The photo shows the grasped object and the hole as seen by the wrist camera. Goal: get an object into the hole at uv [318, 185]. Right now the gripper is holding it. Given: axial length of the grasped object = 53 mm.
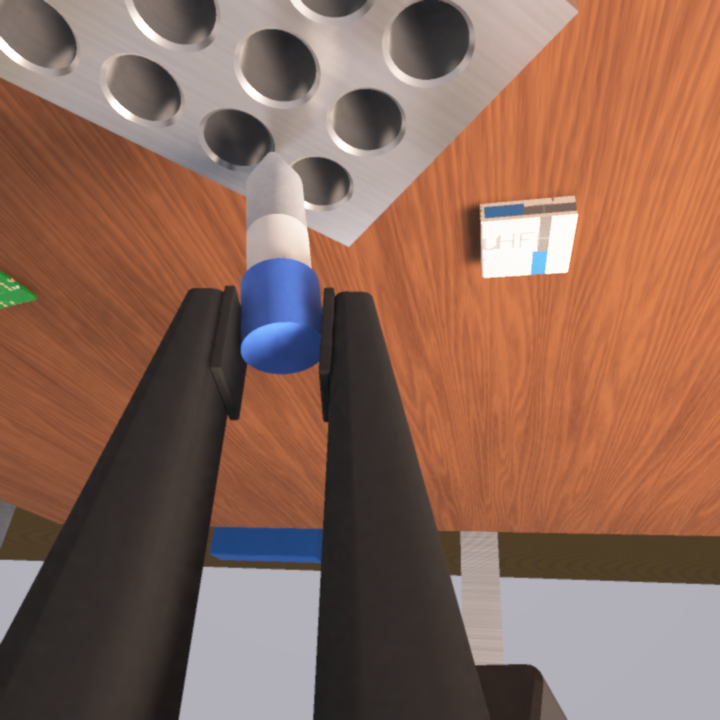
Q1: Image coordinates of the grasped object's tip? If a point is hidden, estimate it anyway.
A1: (272, 157)
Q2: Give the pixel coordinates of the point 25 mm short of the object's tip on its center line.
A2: (277, 235)
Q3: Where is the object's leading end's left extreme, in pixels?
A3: (266, 156)
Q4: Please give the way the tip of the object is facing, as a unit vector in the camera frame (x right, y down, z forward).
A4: [-0.12, -0.80, 0.58]
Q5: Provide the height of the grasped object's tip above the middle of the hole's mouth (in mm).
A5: 2.1
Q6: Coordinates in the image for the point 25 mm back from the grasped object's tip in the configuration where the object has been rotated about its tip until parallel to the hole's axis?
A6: (253, 245)
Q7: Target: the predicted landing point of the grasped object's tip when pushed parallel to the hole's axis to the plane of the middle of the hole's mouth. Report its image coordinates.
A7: (274, 151)
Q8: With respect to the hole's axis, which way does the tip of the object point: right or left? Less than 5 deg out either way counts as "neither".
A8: left
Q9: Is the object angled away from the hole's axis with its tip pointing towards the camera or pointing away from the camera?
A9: away
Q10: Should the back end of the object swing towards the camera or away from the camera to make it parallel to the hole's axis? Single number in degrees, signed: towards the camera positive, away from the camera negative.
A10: -8
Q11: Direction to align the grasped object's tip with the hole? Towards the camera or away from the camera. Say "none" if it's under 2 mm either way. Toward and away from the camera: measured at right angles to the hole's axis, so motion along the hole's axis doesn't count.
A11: away
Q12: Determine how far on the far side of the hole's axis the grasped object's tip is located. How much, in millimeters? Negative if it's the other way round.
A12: -6.7
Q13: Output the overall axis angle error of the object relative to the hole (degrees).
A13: 13
